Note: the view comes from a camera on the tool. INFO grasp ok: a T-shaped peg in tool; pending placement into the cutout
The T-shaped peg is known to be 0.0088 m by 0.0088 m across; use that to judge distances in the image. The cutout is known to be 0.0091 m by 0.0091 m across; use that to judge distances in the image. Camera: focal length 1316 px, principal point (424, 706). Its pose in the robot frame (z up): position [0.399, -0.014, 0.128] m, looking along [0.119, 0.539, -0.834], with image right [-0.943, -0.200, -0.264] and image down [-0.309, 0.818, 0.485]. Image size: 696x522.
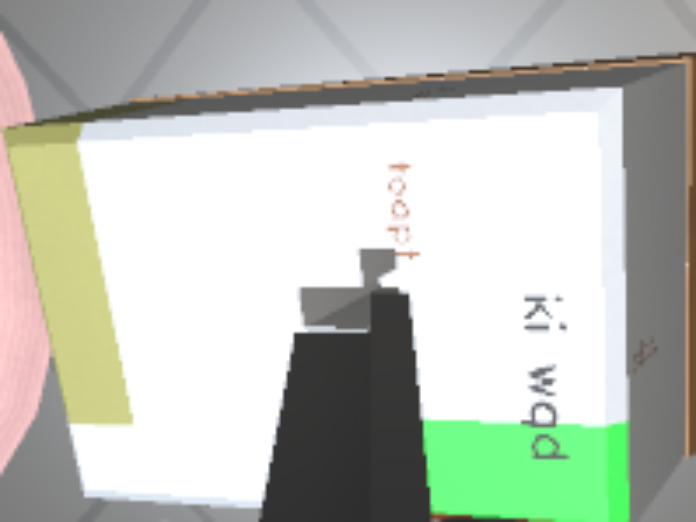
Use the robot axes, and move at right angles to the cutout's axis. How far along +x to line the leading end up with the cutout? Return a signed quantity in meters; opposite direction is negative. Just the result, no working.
0.003

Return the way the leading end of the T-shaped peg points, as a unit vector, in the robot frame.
[0.29, 0.06, -0.95]

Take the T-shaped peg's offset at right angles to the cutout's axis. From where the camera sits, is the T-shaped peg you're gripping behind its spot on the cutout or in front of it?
In front

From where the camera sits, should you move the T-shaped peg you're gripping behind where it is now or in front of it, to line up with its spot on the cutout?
Behind

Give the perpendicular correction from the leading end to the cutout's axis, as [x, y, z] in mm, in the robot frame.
[3.2, -0.9, -0.4]

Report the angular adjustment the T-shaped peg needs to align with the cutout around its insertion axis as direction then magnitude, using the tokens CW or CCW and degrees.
CCW 5.2

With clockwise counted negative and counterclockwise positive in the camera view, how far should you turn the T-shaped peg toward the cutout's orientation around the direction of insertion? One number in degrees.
+5.2°

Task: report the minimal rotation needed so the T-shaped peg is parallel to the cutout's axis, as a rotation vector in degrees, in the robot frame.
[-5, 24, 0]

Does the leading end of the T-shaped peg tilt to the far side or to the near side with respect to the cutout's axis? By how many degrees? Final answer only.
21.8° to the far side

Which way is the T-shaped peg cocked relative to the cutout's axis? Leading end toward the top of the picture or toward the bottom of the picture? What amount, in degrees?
12.3° up

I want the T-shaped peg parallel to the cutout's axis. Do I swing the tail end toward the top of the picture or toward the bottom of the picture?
Up

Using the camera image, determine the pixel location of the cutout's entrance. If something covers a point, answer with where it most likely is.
(350, 307)

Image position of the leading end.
(353, 349)

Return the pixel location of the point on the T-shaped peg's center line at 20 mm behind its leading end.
(349, 434)

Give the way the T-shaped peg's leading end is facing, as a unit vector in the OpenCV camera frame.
[-0.03, -0.51, 0.86]

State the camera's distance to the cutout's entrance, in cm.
11.2 cm

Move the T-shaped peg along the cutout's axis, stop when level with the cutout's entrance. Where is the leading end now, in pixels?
(383, 330)

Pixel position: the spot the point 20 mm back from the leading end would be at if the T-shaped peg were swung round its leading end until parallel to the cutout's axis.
(221, 428)
